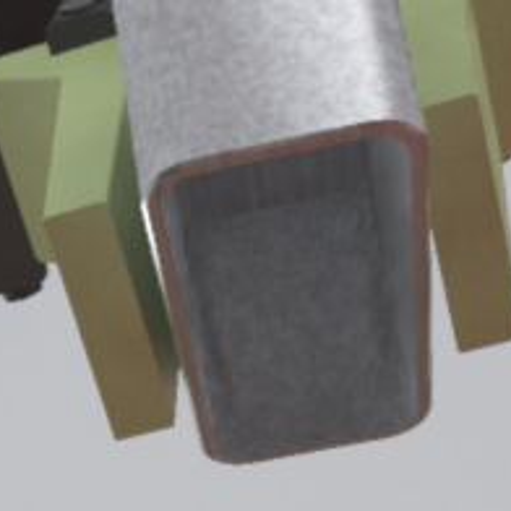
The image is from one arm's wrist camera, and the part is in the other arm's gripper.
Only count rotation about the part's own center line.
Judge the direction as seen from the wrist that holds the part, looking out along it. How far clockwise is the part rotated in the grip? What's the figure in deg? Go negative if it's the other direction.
-7

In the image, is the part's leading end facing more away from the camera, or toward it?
toward

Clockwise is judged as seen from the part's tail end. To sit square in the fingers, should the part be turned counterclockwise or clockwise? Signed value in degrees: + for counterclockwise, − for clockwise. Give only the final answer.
-7

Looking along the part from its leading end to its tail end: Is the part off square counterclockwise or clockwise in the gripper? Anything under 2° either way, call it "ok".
clockwise
